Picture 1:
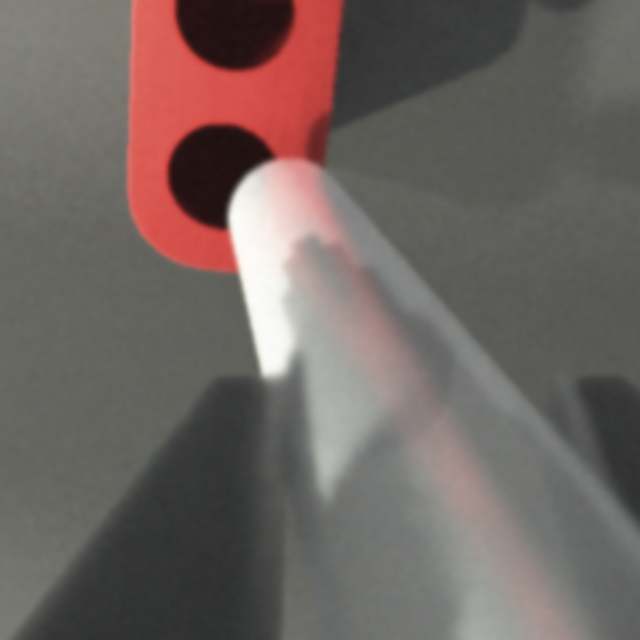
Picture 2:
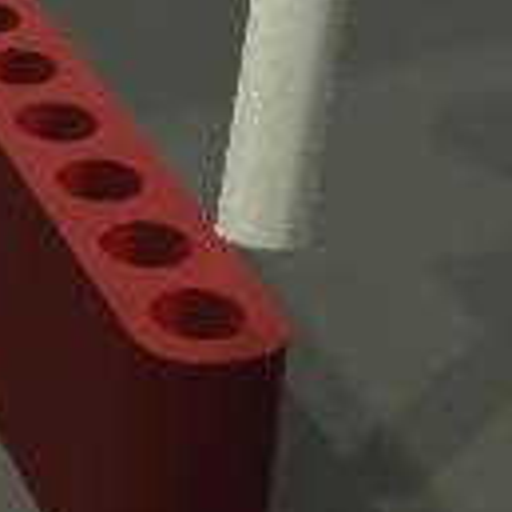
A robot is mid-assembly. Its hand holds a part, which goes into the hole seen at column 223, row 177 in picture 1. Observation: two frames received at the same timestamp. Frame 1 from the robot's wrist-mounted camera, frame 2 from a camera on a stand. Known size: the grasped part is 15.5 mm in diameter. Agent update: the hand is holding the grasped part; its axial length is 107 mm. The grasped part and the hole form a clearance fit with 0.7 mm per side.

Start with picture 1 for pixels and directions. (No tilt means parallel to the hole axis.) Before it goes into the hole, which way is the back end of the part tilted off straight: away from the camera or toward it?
The back end is tilted 14° toward the camera.

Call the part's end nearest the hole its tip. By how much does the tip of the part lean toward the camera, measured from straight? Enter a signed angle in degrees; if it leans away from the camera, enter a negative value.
-14°

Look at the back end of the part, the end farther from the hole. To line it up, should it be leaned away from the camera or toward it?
Away

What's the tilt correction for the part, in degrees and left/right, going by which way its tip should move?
7° right

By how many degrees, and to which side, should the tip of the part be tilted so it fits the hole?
7° to the right

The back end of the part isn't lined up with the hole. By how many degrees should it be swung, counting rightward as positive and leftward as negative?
-7°

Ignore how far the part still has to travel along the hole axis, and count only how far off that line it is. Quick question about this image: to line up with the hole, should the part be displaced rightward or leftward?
It should be displaced leftward.

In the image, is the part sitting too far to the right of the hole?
Yes
